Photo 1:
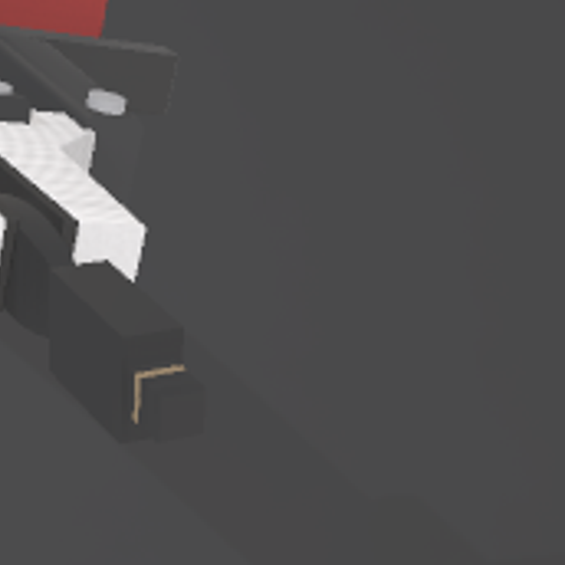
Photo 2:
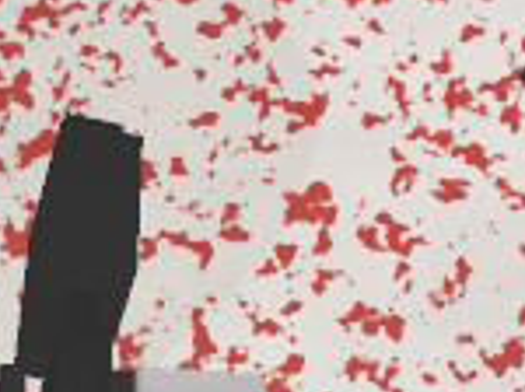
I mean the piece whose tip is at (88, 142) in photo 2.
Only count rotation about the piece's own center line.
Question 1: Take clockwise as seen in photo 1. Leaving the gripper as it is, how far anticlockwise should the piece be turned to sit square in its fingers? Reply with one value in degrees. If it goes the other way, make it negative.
-10.8
